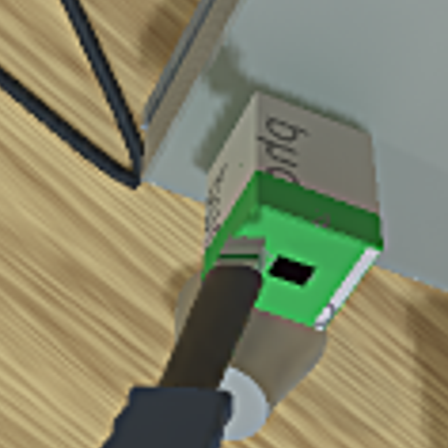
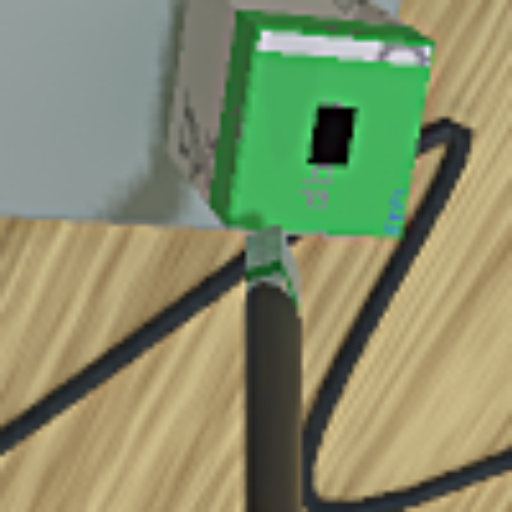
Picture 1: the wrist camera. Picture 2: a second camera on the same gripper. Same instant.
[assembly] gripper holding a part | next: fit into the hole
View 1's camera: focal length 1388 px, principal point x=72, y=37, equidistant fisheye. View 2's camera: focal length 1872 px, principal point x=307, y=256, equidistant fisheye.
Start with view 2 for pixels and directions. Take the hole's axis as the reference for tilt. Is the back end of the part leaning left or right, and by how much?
Left, 15.4°

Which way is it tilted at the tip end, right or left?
right

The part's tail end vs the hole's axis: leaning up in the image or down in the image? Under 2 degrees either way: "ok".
Down

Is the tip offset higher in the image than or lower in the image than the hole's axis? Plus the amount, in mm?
Lower, 7.6 mm

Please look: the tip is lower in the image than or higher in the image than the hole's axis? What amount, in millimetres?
Lower, 7.6 mm

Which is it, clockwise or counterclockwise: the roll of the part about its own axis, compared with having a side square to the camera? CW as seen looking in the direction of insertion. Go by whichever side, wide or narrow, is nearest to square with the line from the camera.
Counterclockwise

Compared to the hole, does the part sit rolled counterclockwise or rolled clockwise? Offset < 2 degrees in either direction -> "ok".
Counterclockwise

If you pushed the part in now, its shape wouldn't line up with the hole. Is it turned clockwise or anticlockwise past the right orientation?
It's turned anticlockwise past it.

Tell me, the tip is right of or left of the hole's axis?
Left

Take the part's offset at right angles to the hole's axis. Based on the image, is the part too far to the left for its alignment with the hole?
Yes
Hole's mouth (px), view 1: x=291, y=271
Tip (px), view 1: x=250, y=241
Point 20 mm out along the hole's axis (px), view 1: x=293, y=380
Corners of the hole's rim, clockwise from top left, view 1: x=279, y=254, x=316, y=268, x=303, y=287, x=266, y=274
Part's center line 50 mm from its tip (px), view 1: x=166, y=436
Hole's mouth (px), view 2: x=332, y=136
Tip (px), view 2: x=273, y=235
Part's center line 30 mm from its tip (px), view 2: x=272, y=452
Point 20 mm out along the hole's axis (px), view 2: x=406, y=203
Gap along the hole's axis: 3.6 mm
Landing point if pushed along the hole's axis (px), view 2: x=262, y=222
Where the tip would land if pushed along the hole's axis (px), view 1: x=250, y=223

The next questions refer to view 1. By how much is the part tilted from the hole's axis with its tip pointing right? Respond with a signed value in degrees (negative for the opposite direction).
+8.4

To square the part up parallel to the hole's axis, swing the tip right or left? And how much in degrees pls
Left, 8.4 degrees

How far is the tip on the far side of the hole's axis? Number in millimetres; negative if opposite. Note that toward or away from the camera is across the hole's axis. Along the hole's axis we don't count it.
-8.5

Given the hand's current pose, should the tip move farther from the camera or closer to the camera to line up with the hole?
Farther
